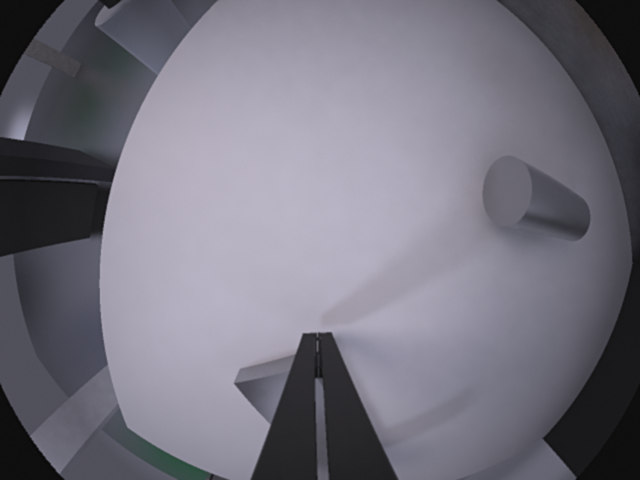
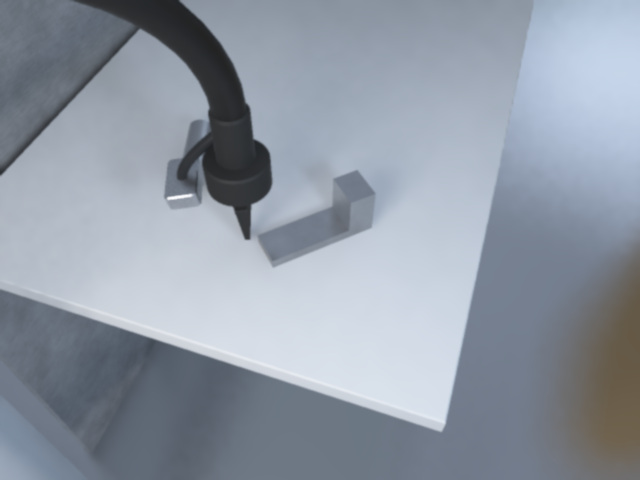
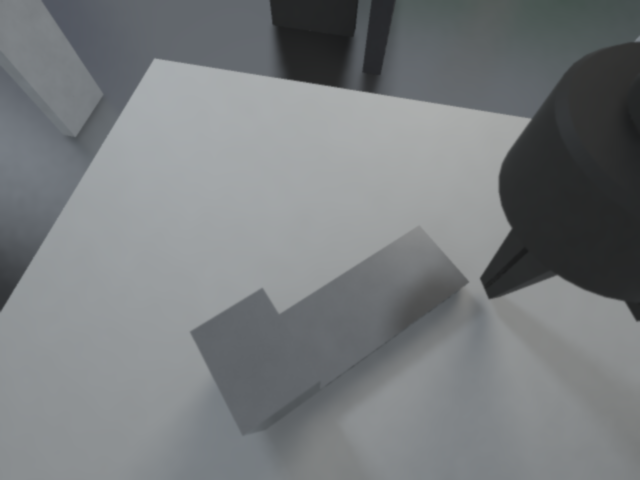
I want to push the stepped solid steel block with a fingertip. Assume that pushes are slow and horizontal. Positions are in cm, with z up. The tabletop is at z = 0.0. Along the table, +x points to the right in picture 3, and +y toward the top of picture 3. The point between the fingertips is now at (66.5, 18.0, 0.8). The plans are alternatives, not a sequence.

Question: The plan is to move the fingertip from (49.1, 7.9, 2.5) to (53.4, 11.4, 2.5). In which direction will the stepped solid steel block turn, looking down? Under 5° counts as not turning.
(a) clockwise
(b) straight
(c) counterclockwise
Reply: c

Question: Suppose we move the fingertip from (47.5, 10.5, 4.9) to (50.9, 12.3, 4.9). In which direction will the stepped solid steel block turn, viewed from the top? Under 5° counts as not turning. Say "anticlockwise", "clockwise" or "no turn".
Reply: no turn

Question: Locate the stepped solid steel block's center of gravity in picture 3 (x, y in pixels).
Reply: (311, 337)

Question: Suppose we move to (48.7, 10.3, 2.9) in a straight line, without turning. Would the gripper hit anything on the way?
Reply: Yes

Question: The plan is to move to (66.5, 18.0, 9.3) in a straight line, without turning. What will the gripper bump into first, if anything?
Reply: Nothing

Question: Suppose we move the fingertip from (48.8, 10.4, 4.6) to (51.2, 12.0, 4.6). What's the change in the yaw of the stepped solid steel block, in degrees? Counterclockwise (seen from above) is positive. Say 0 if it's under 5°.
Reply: 0

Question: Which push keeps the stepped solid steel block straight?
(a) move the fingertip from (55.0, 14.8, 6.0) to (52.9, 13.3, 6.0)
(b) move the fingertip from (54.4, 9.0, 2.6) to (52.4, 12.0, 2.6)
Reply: (a)

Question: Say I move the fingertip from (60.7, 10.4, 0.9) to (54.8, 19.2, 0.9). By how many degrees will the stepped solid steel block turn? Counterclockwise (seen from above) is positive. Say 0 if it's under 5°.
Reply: 52

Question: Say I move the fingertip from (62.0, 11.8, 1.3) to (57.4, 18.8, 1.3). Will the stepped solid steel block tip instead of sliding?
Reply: No.

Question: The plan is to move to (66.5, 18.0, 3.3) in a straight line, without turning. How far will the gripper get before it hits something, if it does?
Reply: All the way

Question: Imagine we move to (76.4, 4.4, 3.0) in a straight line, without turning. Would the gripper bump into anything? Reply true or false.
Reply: true

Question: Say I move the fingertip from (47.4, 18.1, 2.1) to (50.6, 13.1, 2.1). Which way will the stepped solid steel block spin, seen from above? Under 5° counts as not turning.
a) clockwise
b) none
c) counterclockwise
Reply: c

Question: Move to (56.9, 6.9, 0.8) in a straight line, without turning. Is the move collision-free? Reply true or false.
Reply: true

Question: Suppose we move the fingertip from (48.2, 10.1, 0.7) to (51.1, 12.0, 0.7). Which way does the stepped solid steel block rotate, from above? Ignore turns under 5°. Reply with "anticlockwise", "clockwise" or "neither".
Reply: neither
